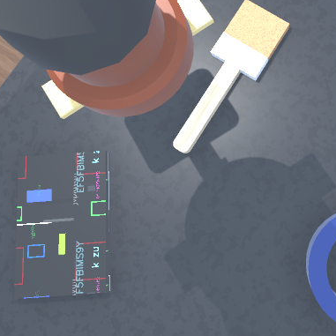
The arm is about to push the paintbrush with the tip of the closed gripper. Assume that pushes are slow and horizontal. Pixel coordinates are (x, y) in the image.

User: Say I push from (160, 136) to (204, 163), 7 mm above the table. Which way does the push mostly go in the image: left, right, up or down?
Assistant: right

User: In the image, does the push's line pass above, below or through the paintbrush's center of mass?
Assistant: Below it

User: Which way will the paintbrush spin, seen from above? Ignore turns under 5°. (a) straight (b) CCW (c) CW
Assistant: b
